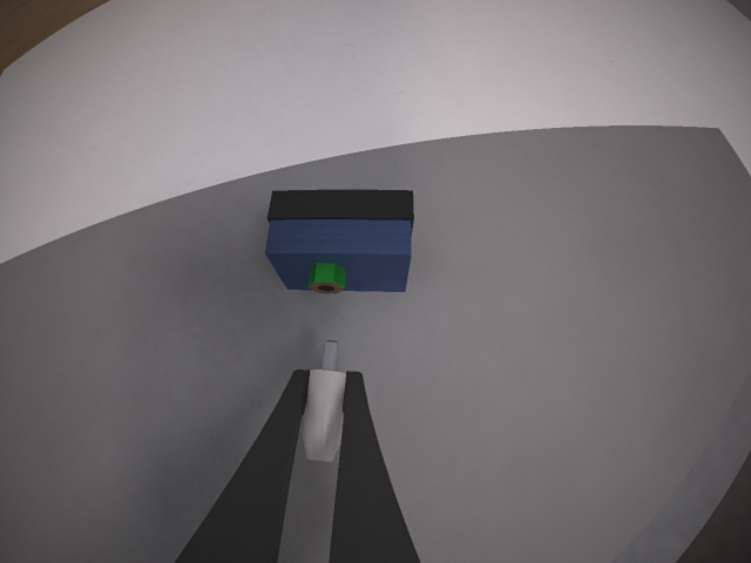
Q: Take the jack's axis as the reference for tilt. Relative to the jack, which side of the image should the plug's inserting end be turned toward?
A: Left

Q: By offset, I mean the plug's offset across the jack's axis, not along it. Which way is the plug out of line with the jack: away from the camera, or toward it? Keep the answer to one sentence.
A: It is out of line toward the camera.

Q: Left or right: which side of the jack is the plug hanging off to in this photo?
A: right

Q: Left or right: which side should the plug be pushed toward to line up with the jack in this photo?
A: left

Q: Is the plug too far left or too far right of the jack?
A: right
